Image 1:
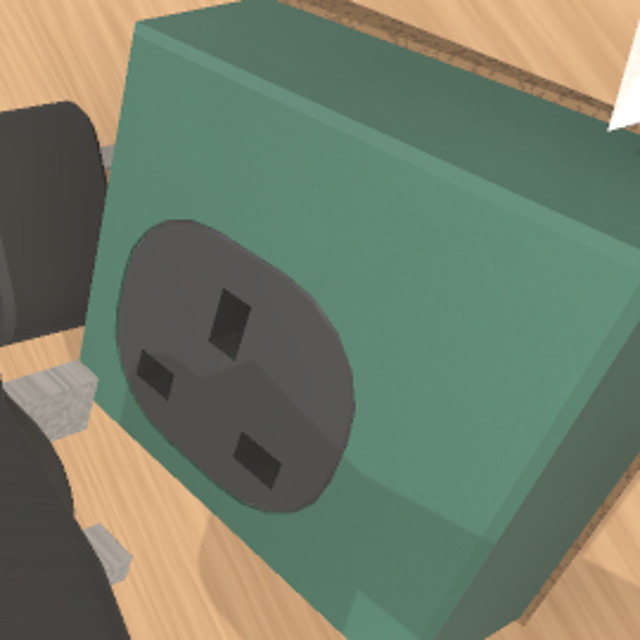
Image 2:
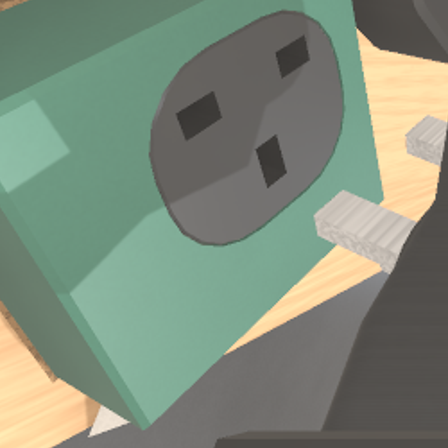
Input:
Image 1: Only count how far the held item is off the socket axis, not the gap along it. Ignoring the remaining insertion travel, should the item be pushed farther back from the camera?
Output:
Yes.
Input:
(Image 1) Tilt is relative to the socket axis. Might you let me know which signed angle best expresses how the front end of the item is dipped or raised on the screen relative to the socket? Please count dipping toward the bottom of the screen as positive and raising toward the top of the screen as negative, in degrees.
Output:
+2°
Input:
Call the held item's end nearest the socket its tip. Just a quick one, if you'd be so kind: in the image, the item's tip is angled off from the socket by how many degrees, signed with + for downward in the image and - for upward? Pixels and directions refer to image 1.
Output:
+2°
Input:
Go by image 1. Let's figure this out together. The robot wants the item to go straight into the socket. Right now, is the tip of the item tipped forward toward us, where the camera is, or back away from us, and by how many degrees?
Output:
Back away from us, 2 degrees.
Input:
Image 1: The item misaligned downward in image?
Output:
Yes
